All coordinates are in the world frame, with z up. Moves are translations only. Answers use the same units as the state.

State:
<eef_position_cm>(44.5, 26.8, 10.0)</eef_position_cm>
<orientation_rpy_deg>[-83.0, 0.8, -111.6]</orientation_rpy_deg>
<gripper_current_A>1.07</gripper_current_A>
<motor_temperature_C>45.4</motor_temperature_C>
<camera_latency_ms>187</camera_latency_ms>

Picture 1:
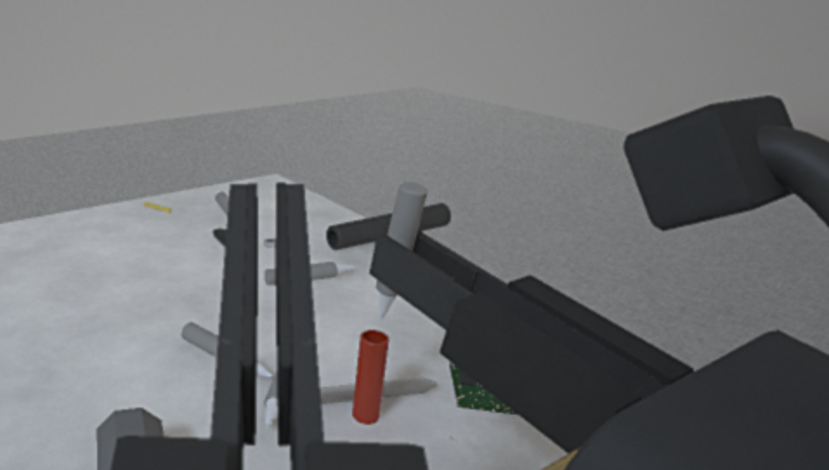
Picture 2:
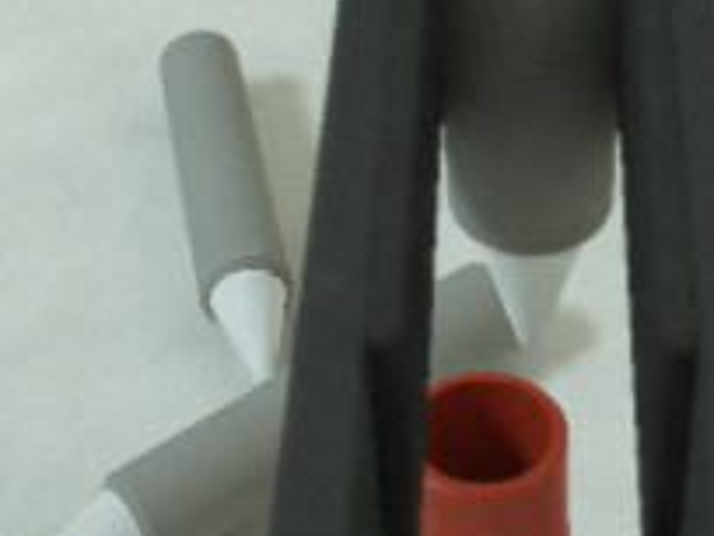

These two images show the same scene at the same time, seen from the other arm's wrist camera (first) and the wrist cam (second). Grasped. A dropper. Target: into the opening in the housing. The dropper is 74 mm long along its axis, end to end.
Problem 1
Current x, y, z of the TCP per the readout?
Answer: (44.5, 26.8, 10.0)
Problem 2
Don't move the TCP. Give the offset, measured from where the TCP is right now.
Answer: (0.0, 0.0, 0.0)
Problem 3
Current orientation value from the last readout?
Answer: [-83.0, 0.8, -111.6]
